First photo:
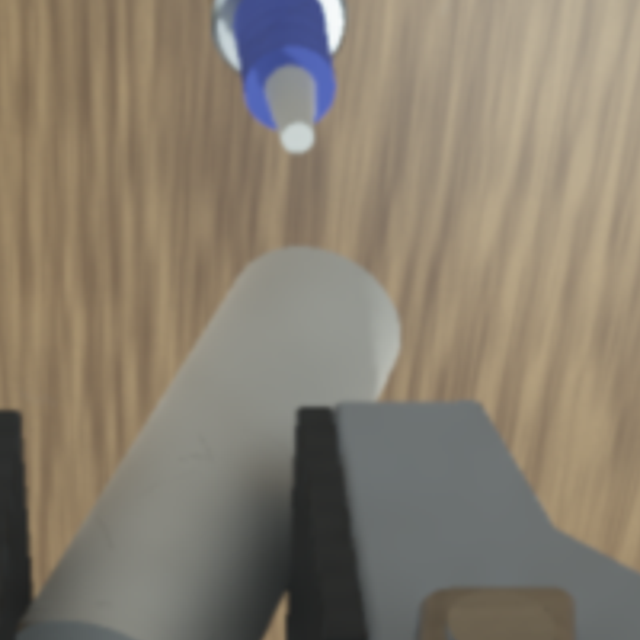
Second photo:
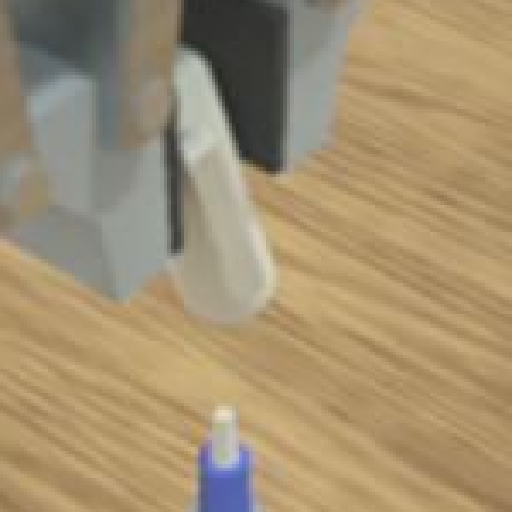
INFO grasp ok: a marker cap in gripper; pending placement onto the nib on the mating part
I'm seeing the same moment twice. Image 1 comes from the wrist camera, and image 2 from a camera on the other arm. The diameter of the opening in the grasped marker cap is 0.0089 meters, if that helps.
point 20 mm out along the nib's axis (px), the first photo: (319, 272)
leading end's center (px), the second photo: (227, 283)
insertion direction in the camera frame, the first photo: [-0.01, -0.61, 0.79]
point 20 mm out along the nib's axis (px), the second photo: (222, 302)
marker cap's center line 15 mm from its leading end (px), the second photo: (200, 214)
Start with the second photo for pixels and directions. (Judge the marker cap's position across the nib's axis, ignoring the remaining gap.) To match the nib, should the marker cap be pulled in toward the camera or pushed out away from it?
Pushed out
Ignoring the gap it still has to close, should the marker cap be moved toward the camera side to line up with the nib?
No
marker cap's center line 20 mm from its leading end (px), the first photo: (212, 508)
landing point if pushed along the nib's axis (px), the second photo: (228, 420)
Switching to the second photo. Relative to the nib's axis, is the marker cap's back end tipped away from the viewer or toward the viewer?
toward
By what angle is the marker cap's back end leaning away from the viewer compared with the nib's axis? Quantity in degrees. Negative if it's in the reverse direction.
-19
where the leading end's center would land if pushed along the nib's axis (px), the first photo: (290, 153)
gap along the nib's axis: 24.1 mm
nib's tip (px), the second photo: (223, 413)
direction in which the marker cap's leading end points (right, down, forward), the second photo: [0.20, 0.37, 0.91]
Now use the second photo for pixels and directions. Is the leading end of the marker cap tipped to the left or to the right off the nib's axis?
right
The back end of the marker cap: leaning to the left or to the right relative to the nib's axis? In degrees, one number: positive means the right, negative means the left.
-12
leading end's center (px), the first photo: (315, 321)
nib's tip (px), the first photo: (297, 138)
